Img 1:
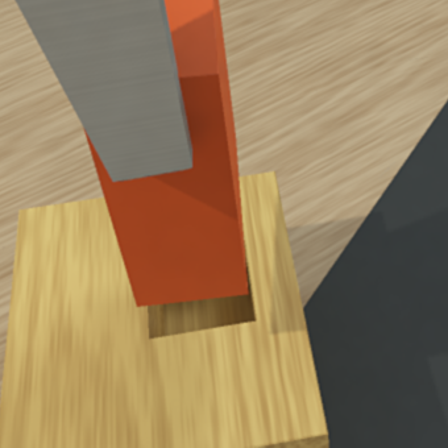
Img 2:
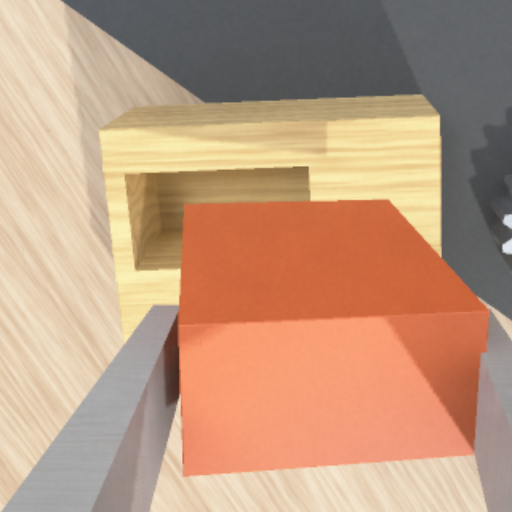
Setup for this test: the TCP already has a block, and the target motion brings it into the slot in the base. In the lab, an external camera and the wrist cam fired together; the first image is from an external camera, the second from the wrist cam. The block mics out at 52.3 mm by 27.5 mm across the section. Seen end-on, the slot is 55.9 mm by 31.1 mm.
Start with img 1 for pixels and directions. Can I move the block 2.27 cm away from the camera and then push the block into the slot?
Not yet. Tilt the block's tail end 9° away from the camera, pivoting on its tip. Twist it 3° counterclockwise, as seen from its tail end. Then make that move, and slide it straight in.
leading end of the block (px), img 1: (190, 215)
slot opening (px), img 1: (196, 258)
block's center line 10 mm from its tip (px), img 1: (185, 192)
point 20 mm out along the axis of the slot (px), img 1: (188, 212)
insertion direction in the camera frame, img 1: [0.03, 0.78, 0.62]
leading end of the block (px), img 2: (288, 252)
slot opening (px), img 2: (220, 219)
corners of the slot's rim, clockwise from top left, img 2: (124, 173), (308, 166), (313, 263), (135, 271)
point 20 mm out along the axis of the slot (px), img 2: (212, 238)
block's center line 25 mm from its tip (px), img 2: (299, 285)
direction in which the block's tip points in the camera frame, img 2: [-0.16, -0.26, 0.95]
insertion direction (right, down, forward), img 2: [-0.01, -0.27, 0.96]
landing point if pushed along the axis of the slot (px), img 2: (293, 210)
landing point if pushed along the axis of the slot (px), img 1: (207, 314)
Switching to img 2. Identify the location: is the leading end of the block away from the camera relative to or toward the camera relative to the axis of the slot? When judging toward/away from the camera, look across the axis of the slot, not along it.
toward
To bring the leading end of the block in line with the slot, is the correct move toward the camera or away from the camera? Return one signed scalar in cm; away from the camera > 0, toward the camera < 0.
0.92
